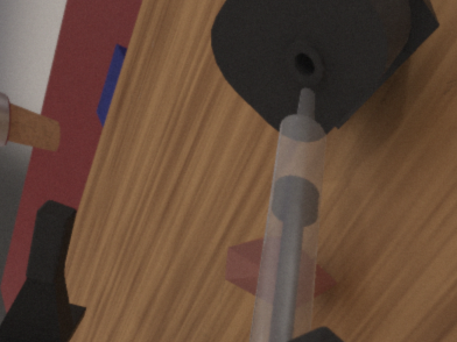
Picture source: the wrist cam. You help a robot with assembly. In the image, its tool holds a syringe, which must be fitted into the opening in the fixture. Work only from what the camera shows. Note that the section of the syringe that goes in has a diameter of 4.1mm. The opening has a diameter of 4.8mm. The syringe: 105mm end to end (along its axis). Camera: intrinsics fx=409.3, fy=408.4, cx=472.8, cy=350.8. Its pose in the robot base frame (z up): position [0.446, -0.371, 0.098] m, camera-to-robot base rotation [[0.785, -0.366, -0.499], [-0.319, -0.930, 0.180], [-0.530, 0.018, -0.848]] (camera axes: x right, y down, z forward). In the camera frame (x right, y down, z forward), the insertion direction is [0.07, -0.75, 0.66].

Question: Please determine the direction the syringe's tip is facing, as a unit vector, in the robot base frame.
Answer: [0.08, 0.95, -0.30]
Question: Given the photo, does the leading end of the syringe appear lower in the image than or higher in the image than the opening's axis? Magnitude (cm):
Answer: Lower, 0.58 cm
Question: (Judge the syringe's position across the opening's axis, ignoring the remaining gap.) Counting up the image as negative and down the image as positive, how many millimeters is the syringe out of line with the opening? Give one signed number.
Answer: +5.8 mm
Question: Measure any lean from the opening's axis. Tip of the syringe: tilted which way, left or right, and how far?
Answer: 9° to the left
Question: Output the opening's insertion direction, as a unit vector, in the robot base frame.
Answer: [0.00, 0.79, -0.61]
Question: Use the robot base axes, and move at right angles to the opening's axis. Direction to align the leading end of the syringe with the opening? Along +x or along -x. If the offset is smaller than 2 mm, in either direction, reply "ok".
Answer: +x
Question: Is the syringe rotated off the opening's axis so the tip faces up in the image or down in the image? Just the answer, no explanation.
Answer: Up
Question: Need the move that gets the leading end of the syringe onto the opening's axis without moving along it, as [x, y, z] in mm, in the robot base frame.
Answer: [3.7, 2.7, 3.5]
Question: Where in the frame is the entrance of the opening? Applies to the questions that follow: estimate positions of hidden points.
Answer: [304, 64]
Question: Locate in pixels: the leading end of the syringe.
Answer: [308, 94]
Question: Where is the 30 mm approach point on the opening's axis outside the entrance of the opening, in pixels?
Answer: [250, 108]
